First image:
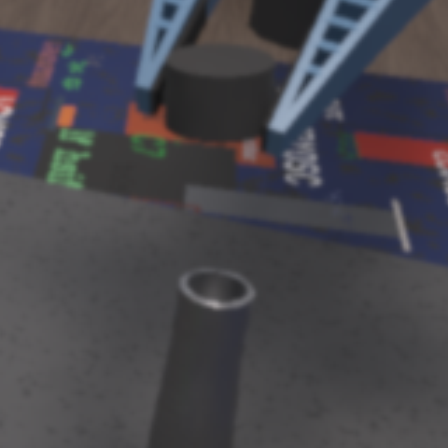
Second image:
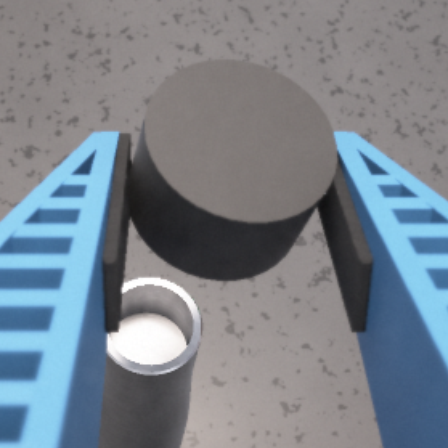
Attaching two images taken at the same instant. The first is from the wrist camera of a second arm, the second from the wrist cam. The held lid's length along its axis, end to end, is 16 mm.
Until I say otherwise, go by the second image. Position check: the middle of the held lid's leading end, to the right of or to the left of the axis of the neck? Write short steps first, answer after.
Lower end at (214, 201), neck at (150, 323)
Gap along the axis ≈ 42.4 mm
Pushed straight on, it lands at (186, 324)
Its miss has a component of 35.4 px right
Scale that way ≈ 5.56 px/mm
Offset = 35.4 / 5.56 = 6.4 mm
Answer: right

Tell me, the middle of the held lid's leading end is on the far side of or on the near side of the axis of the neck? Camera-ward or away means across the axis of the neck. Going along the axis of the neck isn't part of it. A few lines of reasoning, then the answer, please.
The second image: lower end at (214, 201), neck at (150, 323)
The first image: lower end at (216, 124), neck at (216, 286)
Let g be the gap along the axis, d the offset away from the second image's camera, and s the offset to the right in the second image
s ≈ 6.4 mm
In the second image it looks 18.2 mm out along the axis: 0.41 g + 0.91 d - 0.04 s = 18.2
In the first image it looks 38.0 mm out along the axis: 0.88 g - 0.44 d + 0.18 s = 38.0
Solving: g = 42.5 mm, d = 1.2 mm
Answer: far side

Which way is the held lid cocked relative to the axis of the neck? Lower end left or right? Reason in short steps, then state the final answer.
Lower end at (214, 201)
10 mm back along its center line: (231, 162)
If it were straight, that would be at (223, 162)
The difference has a component of 7.8 px right
At about 7.52 px/mm, that's 7.8 / 7.52 = 1.0 mm
Its top leans asin(1.0 / 10) = 6° that way, so its lower end points left
Answer: left

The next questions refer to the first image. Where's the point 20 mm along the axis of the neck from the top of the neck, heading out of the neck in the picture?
(228, 215)

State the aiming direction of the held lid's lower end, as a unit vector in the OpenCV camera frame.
[0.02, 0.90, 0.44]

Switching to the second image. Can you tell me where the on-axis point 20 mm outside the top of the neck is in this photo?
(158, 272)

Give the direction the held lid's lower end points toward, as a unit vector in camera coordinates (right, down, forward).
[-0.19, 0.56, 0.81]

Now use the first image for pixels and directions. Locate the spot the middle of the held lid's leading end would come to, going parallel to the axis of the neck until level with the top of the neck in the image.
(192, 280)

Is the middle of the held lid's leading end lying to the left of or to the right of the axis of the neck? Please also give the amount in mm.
6.3 mm left

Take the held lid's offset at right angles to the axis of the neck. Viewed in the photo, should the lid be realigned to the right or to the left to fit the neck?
Right
